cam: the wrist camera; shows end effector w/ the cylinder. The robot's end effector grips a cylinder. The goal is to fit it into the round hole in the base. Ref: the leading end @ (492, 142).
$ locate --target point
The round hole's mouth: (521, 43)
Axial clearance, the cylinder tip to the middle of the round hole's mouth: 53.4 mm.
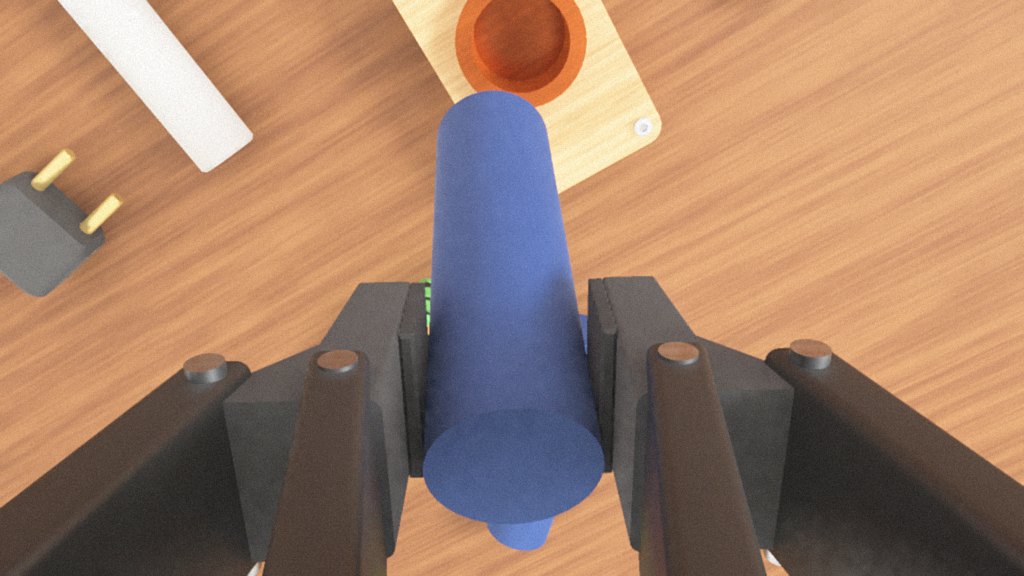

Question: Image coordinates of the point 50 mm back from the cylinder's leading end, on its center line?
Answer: (502, 287)

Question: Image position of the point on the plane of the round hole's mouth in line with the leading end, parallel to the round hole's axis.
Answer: (493, 95)

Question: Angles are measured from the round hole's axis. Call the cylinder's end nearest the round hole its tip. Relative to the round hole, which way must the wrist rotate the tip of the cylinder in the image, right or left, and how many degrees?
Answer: Right, 2.0 degrees

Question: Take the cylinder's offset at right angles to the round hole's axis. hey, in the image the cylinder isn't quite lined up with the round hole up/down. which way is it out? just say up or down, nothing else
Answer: down

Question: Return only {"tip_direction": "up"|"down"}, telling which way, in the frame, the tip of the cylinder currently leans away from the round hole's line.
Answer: {"tip_direction": "up"}

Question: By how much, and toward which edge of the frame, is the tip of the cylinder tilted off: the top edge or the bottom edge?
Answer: 15.4° toward the top edge

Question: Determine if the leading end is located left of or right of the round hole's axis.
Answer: left
